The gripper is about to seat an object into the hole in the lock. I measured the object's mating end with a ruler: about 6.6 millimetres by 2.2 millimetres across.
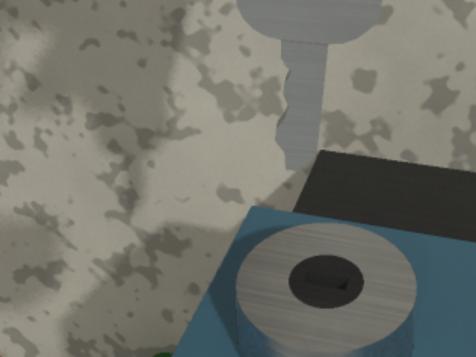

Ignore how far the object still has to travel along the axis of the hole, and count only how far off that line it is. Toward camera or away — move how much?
4.9 mm away from the camera.
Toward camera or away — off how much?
4.9 mm toward the camera.
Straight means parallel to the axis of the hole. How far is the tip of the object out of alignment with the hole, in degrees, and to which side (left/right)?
5 degrees, left
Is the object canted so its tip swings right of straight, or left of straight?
Left
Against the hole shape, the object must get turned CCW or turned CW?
CW
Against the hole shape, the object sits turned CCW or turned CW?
CCW
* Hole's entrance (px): [326, 280]
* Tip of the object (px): [292, 166]
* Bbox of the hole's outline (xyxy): [303, 271, 349, 290]
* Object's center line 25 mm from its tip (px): [307, 13]
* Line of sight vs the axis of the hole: 48°
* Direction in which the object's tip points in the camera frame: [-0.09, 0.91, 0.40]
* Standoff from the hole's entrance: 26.1 mm
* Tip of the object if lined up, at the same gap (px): [327, 147]
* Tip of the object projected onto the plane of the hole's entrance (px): [294, 302]
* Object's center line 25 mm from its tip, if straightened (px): [291, 12]
